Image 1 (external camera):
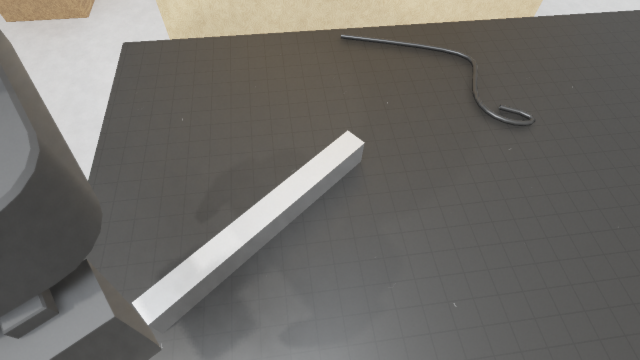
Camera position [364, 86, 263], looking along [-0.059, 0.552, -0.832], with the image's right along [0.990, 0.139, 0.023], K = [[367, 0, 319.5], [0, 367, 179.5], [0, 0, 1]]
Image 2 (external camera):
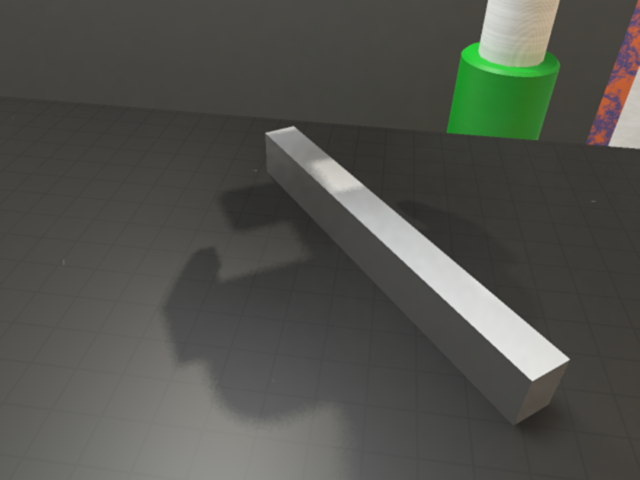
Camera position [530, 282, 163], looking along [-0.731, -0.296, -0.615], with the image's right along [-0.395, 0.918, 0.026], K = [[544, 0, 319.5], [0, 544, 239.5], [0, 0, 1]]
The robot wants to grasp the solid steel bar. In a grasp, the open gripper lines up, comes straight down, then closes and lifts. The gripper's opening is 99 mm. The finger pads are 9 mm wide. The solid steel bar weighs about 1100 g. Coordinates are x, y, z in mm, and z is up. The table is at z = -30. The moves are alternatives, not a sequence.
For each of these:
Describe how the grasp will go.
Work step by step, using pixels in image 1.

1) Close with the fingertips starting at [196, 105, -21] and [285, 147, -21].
Open fingertips: [76, 352] and [219, 309]
Their height above the table: 9 mm
Way in: clear.
The fingers overlap it by 19 mm from their tips.
They meet a corner or a slope.
That's too steep for friction to hold.
Answer: It slips out as the fingers close.

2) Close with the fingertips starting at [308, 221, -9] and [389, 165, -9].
Open fingertips: [268, 219] and [361, 301]
Their height above the table: 21 mm
Way in: a finger hits the solid steel bar at [271, 211].
Answer: A finger hits the solid steel bar on the way in.

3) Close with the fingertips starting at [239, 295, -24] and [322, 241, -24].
Open fingertips: [217, 150] and [290, 209]
Their height above the table: 6 mm
Way in: a finger hits the solid steel bar at [285, 199].
Answer: A finger hits the solid steel bar on the way in.
